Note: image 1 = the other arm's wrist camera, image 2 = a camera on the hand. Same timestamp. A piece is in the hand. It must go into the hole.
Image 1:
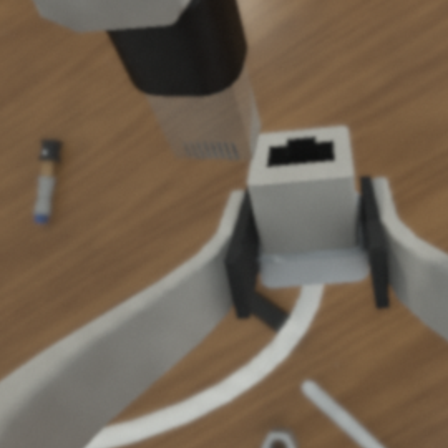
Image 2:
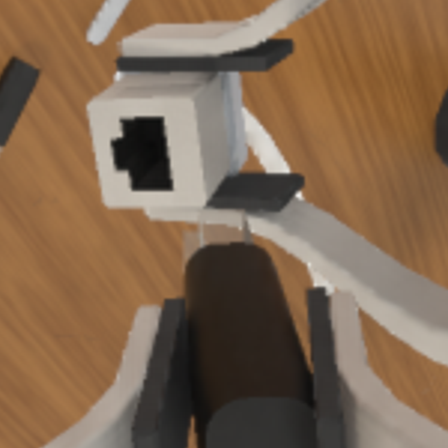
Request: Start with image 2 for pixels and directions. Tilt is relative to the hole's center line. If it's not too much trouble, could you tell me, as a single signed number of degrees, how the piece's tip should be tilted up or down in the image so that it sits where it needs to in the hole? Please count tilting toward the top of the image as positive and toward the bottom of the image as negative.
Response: +3°
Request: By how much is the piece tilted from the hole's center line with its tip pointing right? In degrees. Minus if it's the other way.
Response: -19
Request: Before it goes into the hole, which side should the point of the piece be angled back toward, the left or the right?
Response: It should be angled back toward the right.
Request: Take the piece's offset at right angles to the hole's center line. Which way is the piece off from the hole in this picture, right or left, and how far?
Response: Right, 14.9 mm
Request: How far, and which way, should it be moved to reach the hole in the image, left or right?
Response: 14.9 mm left
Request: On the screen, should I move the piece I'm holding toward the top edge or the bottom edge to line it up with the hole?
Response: top
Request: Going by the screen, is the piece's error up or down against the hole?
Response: The error is down on the screen.
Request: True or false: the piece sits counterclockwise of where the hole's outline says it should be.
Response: False.
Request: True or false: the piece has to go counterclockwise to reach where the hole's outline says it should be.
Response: True.
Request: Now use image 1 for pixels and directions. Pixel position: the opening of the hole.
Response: x=300, y=153
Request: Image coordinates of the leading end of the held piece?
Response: x=219, y=142
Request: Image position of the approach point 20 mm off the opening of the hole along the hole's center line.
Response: x=285, y=48
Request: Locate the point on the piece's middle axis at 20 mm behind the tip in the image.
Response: x=179, y=32
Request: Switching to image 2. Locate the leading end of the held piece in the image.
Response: x=220, y=246
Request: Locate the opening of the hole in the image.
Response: x=147, y=154
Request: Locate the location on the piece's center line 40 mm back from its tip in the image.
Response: x=249, y=390
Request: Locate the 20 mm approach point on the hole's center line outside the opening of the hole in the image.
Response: x=101, y=202
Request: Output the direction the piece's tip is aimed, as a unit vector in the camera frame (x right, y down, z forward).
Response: [-0.09, -0.38, 0.92]
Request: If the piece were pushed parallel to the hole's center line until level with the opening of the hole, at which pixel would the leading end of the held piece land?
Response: x=238, y=215
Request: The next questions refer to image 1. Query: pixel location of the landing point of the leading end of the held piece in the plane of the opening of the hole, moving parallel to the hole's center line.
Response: x=234, y=205
